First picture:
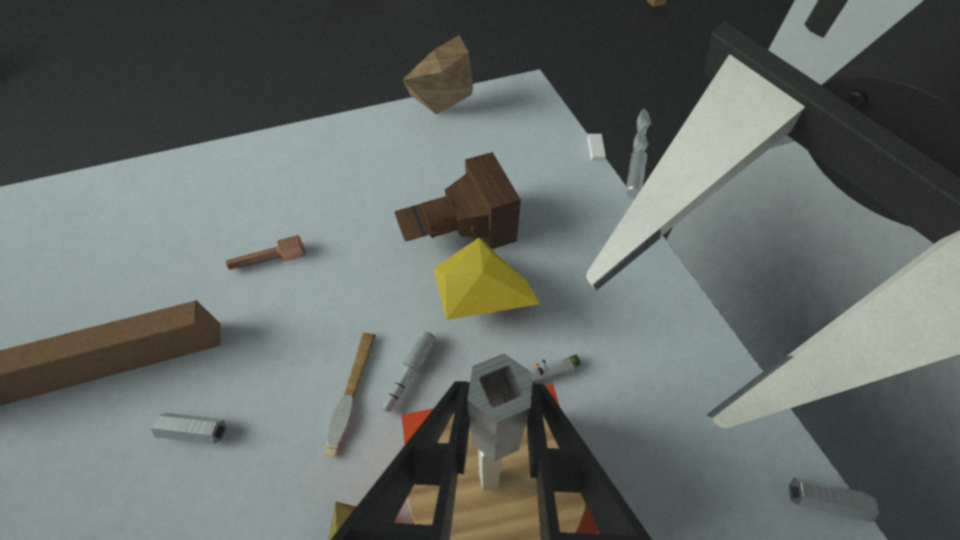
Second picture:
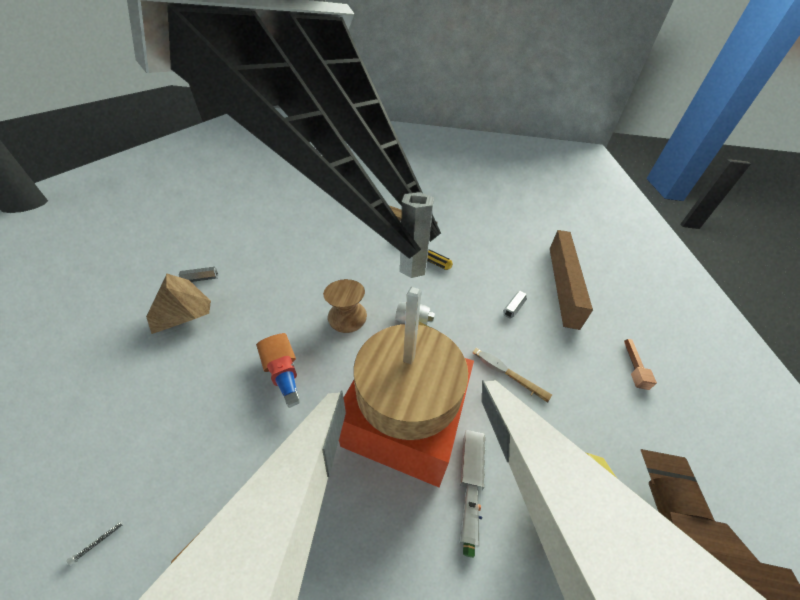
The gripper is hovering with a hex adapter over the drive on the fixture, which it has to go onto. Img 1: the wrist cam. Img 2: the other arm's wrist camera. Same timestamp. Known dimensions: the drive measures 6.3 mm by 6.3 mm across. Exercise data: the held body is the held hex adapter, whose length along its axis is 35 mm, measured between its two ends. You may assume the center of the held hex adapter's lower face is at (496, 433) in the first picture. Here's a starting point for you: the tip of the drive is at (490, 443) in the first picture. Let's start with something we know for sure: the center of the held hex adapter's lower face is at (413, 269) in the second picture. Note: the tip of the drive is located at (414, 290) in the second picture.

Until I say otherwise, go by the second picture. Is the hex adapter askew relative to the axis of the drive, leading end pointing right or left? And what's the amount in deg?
0 deg

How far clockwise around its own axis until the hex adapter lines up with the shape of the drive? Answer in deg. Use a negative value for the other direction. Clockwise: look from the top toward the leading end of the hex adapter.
11

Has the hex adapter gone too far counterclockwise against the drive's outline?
Yes

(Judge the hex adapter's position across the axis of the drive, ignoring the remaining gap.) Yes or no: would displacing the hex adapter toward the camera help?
No

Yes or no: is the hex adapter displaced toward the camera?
Yes
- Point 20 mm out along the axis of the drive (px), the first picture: (491, 424)
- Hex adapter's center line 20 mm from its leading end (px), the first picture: (498, 410)
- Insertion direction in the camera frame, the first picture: [0.01, 0.56, 0.83]
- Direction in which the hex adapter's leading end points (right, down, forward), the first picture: [0.01, 0.56, 0.83]
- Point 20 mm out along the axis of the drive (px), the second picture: (416, 258)
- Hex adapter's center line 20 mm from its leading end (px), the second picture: (415, 233)
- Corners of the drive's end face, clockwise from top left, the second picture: (411, 286), (420, 288), (417, 295), (407, 292)
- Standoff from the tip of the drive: 14 mm
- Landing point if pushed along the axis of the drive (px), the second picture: (411, 291)
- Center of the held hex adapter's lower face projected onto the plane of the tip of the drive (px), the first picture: (495, 446)
